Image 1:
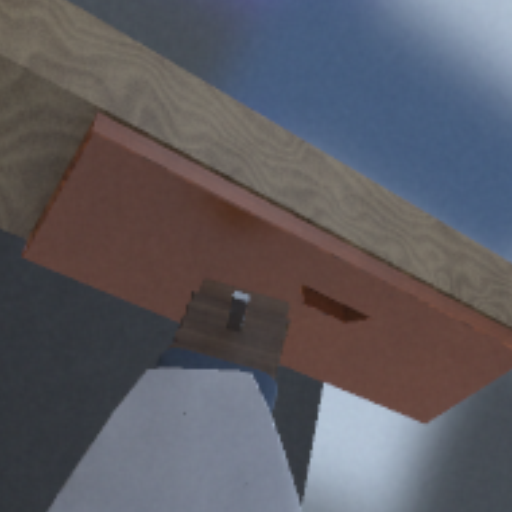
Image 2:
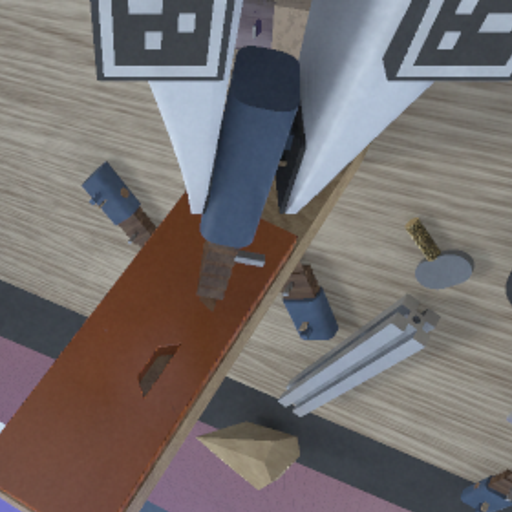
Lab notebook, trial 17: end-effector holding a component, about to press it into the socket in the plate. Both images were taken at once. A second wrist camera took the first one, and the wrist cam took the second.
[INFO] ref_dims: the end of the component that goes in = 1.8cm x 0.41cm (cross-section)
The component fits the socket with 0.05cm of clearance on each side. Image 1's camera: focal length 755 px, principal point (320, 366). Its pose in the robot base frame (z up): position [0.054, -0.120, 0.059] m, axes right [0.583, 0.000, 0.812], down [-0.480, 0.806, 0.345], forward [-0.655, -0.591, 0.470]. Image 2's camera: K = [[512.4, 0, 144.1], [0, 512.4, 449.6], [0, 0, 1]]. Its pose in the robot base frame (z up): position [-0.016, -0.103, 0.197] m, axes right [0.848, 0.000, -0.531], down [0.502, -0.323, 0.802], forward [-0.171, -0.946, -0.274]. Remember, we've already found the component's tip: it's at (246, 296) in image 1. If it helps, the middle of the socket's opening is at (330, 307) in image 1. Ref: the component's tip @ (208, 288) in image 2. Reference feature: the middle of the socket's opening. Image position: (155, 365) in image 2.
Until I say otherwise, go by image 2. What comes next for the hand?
Tilt the component's back end 4° left and 10° to the near side, pivoting on its tip. Twist it 23° clockwise, as seen from its back end. Shift the component 12 mm left and 20 mm to the near side. Then push it straight in.
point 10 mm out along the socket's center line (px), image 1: (330, 342)
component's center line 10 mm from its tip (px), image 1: (234, 331)
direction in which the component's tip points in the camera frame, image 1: [0.16, -0.73, 0.67]
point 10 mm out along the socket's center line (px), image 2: (156, 347)
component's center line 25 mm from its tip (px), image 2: (230, 207)
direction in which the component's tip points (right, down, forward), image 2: [-0.10, 0.47, 0.88]
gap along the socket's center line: 10 mm
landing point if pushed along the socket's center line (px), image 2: (204, 310)
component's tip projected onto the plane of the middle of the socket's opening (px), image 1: (249, 259)

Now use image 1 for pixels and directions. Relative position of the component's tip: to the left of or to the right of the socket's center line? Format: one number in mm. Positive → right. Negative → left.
-18

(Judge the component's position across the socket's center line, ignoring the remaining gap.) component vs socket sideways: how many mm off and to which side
18 mm, left
